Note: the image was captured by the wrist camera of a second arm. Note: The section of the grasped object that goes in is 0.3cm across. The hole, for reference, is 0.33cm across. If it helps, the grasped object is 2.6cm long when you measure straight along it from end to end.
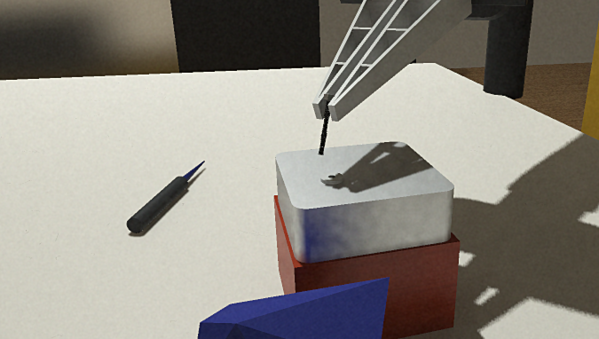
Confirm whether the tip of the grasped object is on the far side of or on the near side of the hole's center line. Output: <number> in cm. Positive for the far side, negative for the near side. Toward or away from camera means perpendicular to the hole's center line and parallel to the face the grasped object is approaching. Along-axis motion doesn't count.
-0.02
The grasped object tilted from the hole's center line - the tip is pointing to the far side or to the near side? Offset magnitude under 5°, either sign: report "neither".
near side
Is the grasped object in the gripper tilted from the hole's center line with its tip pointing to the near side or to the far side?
near side
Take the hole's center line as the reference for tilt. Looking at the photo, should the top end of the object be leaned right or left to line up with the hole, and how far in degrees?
Left, 10.4°
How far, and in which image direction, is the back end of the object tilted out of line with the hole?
10.4° to the right
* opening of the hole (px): (331, 176)
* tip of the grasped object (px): (320, 155)
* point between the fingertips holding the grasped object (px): (325, 112)
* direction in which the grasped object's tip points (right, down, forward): [-0.16, 0.99, 0.01]
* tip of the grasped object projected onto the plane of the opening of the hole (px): (321, 177)
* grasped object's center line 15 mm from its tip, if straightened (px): (319, 121)
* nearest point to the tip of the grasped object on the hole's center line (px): (331, 154)
